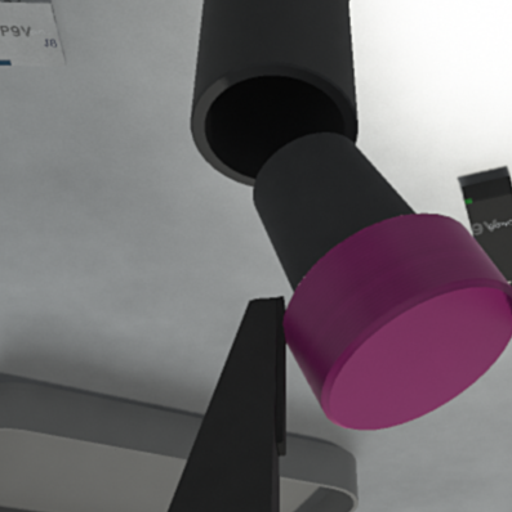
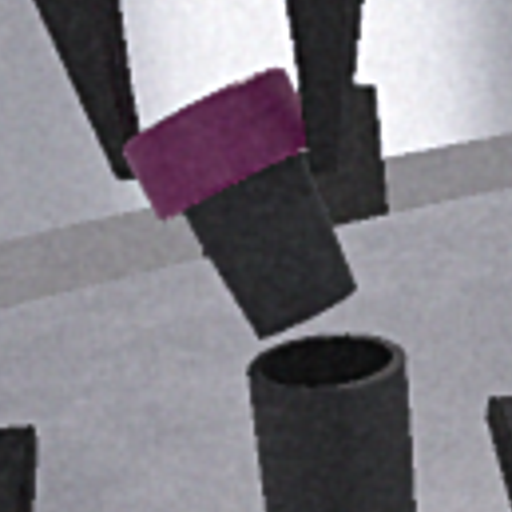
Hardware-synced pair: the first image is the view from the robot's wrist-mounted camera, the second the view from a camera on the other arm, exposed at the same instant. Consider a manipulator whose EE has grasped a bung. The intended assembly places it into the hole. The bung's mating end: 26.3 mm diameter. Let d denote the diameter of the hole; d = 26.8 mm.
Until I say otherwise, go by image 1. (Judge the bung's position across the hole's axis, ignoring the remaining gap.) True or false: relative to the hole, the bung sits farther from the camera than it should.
True

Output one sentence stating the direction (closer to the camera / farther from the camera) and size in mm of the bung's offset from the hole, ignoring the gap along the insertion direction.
The bung is 5 mm farther from the camera.

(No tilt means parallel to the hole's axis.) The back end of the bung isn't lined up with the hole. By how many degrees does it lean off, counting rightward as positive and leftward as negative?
+23°

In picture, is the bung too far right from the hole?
Yes
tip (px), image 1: x=308, y=180
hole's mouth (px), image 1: x=275, y=131
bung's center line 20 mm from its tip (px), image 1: x=354, y=251
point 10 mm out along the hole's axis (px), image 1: x=274, y=167
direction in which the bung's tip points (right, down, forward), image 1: [-0.46, -0.70, 0.55]
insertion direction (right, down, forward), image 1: [-0.07, -0.77, 0.63]
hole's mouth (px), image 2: x=326, y=360
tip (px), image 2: x=307, y=313
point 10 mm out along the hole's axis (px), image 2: x=321, y=312
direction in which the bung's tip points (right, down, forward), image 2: [0.46, 0.88, 0.16]
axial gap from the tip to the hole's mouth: 8 mm
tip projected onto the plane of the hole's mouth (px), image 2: x=311, y=348
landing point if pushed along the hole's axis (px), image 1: x=307, y=153
